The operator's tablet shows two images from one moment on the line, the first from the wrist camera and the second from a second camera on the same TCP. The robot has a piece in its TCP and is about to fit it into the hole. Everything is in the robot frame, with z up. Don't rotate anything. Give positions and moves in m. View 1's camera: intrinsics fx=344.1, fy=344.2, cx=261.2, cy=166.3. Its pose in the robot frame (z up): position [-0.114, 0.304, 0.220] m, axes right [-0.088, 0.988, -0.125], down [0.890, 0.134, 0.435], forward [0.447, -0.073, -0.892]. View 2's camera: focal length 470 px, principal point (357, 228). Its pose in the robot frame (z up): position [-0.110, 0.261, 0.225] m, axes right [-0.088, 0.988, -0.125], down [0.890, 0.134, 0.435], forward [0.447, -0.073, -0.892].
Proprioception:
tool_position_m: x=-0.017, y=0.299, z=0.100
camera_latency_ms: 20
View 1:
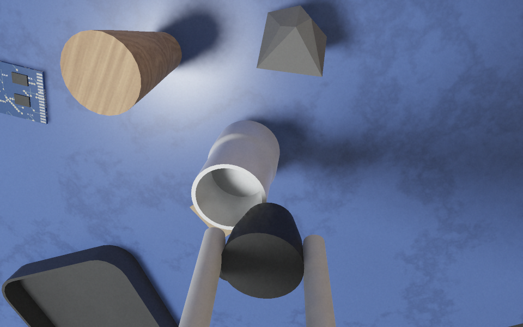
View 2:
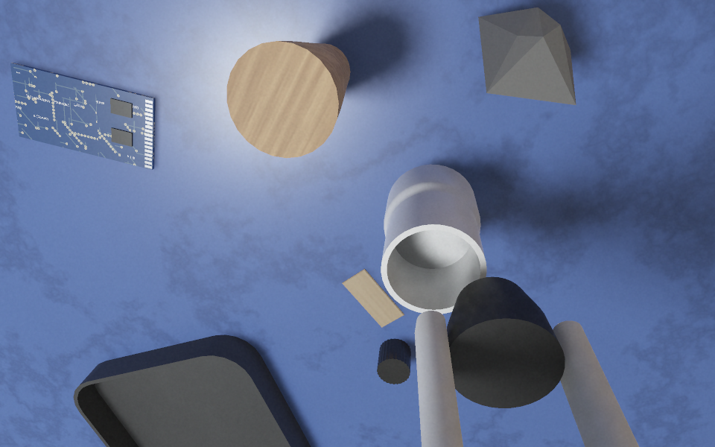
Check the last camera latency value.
20 ms
